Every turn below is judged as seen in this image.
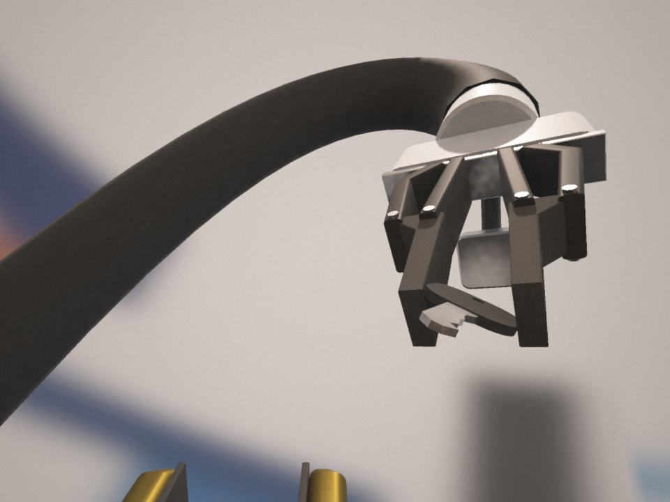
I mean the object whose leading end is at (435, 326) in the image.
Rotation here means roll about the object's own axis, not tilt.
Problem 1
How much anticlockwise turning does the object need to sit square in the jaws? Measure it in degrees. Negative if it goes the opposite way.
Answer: +28
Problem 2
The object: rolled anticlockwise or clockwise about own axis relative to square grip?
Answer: Clockwise
